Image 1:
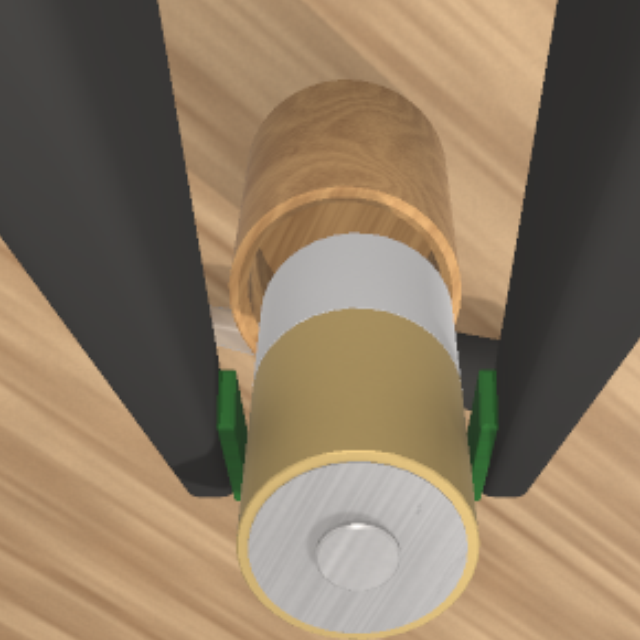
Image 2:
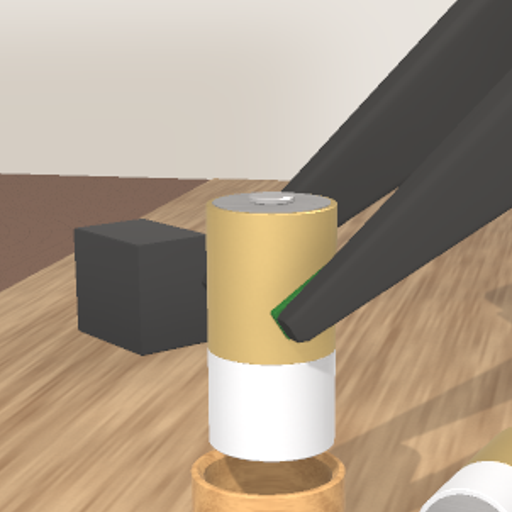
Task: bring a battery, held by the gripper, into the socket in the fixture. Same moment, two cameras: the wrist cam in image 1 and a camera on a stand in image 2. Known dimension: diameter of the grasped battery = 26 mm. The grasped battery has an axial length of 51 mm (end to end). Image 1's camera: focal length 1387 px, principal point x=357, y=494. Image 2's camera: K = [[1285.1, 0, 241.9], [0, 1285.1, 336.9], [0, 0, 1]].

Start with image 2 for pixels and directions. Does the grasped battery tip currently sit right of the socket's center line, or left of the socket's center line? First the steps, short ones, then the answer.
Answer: Tip at x=271, y=440, socket at x=268, y=467
Gap along the axis ≈ 6.6 mm
Pushed straight in, it lands at x=271, y=469
Its miss has a component of 3.9 px right
Scale that way ≈ 4.77 px/mm
Offset = 3.9 / 4.77 = 0.8 mm
So: right
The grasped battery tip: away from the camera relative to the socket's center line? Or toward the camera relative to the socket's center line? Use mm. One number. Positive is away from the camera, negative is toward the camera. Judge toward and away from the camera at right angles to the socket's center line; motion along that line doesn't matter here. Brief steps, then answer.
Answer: Image 2: tip at x=271, y=440, socket at x=268, y=467
Image 1: tip at x=356, y=319, socket at x=345, y=296
Let g be the gap along the axis, d the offset away from image 2's camera, and s the offset to the right in image 2
s ≈ 0.8 mm
In image 2 it looks 5.6 mm out along the axis: 0.93 g + 0.36 d = 5.6
In image 1 it looks 1.6 mm across the axis (right is positive): -0.9 d + 0.44 s = 1.6
Solving: g = 6.6 mm, d = -1.4 mm
So: -1.4
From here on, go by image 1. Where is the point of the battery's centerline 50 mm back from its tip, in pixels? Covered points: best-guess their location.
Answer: x=357, y=552
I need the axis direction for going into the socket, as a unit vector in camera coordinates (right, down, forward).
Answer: [0.00, -0.60, 0.80]
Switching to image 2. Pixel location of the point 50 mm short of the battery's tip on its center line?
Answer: x=271, y=201
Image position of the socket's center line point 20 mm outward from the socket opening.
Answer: x=267, y=376
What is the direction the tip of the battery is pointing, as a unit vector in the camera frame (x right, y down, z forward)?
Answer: [0.01, 0.96, 0.27]
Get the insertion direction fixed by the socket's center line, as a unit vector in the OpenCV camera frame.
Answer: [0.01, 0.96, 0.27]
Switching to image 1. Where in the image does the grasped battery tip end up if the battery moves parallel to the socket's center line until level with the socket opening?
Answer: x=356, y=296
